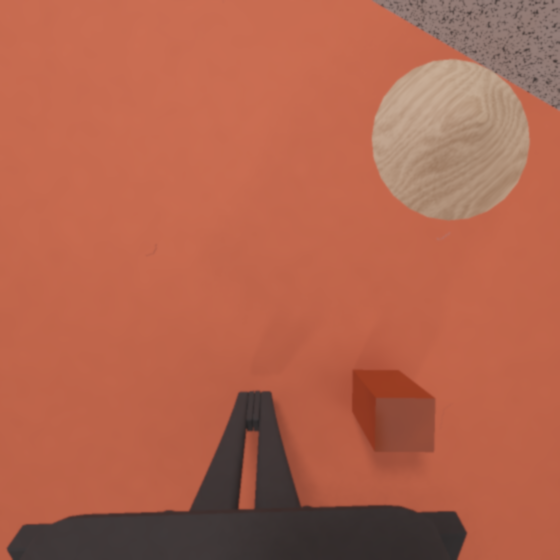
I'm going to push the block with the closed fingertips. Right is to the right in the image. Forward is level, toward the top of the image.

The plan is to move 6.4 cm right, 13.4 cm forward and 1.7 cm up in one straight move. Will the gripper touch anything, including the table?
No
